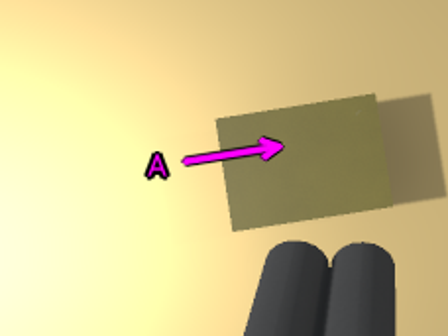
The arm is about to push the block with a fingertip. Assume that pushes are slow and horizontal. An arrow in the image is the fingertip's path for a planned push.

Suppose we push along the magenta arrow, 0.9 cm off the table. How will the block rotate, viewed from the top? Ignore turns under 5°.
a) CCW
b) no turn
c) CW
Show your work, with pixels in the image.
The push goes from [186, 161] to [279, 146].
In the image, it goes mostly right.
The center of mass is at [308, 164].
The push's line passes above the center of mass.
Pushing right, above the center of mass, turns it clockwise.
Answer: c
